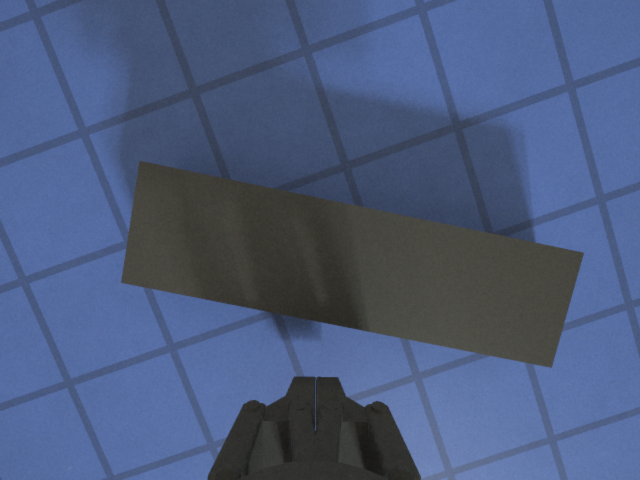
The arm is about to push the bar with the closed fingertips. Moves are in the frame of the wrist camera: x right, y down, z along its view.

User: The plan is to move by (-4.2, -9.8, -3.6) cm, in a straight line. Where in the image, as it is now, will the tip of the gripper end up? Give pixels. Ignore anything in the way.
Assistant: (164, 116)

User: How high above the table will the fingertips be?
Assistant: 4.2 cm

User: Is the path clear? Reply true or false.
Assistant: false

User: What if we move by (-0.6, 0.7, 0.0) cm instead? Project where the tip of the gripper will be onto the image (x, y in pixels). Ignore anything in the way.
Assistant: (301, 416)

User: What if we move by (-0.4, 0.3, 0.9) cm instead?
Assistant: (305, 394)
